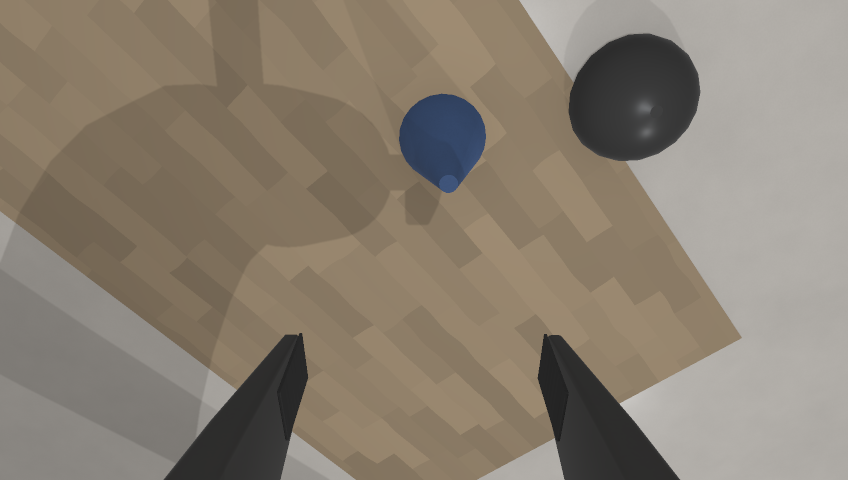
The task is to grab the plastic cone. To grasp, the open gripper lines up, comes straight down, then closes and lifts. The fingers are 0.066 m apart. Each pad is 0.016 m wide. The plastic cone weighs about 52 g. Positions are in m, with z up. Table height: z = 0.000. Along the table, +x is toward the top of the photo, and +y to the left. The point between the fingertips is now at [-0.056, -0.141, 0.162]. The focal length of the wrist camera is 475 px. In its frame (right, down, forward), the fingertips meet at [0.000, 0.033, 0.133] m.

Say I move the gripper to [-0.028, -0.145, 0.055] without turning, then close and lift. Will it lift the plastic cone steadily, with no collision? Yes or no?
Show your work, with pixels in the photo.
Open fingertips: [361, 152] and [505, 153]
Their height above the table: 0.055 m
Way in: clear.
The fingers overlap it by 0.021 m from their tips.
Width at the pads: 0.019 m
Once gripped, the pads press on it about 15° from head-on.
Weight: about 52 g
Center of mass: [443, 149], 0.004 m horizontally from the middle of where it's gripped
The pads can hold that.
Answer: Yes

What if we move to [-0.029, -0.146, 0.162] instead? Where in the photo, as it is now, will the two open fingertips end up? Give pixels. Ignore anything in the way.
[314, 275] and [571, 275]

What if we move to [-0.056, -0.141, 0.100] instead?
[340, 252] and [506, 253]

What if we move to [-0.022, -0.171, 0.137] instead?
[413, 211] and [635, 212]

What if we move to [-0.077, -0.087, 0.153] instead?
[151, 389] and [358, 390]

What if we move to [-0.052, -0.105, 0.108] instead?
[242, 253] and [415, 254]

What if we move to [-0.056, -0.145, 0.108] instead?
[348, 262] and [520, 262]

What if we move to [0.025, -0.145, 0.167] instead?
[278, 48] and [615, 49]
